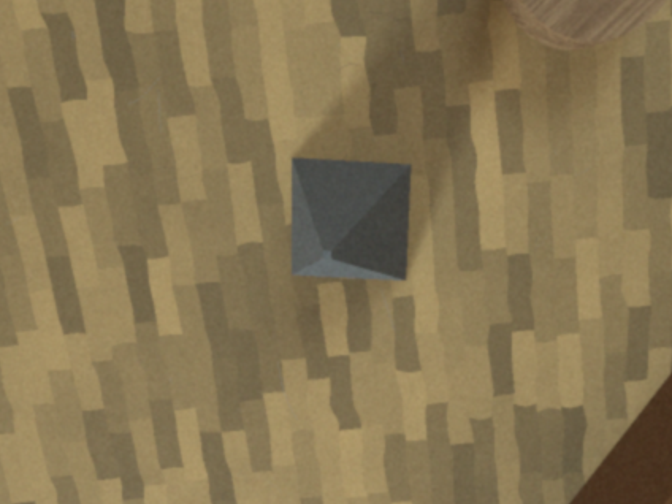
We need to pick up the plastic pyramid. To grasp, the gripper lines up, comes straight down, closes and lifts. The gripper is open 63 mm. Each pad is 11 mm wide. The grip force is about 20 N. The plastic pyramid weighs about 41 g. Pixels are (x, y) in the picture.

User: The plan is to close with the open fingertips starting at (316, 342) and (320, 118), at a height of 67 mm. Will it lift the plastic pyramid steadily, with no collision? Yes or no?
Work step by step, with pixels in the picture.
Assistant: Way in: clear.
The fingers overlap it by 5 mm from their tips.
Width at the pads: 5 mm
Once gripped, the pads press on it about 15° from head-on.
Weight: about 41 g
Center of mass: (345, 227), 0 mm horizontally from the middle of where it's gripped
The pads can hold that.
Answer: Yes
